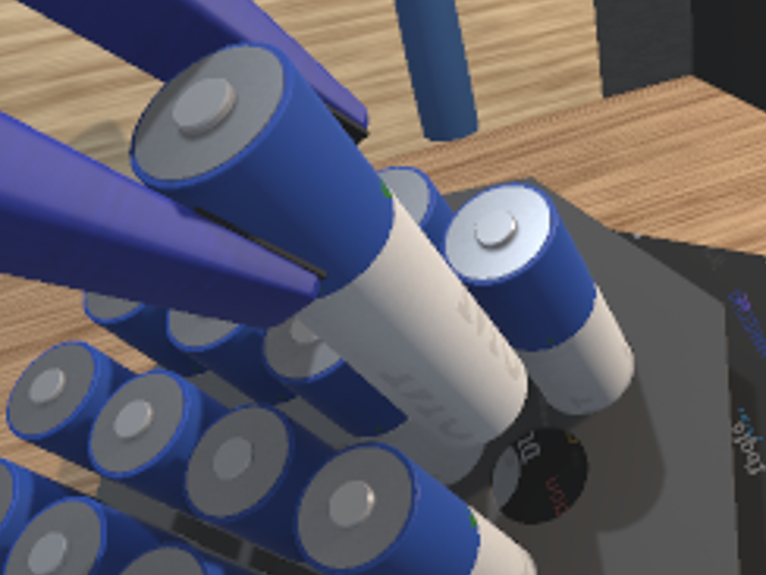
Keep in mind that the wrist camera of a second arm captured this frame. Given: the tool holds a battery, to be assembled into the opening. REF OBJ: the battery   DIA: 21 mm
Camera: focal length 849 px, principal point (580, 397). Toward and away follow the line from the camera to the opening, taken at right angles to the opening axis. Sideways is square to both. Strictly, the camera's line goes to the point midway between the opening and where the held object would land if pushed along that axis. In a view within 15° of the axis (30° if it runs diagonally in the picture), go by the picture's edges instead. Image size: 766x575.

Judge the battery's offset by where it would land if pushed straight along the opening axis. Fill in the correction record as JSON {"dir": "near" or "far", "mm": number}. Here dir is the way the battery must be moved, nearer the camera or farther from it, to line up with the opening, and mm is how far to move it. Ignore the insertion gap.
{"dir": "near", "mm": 3.3}
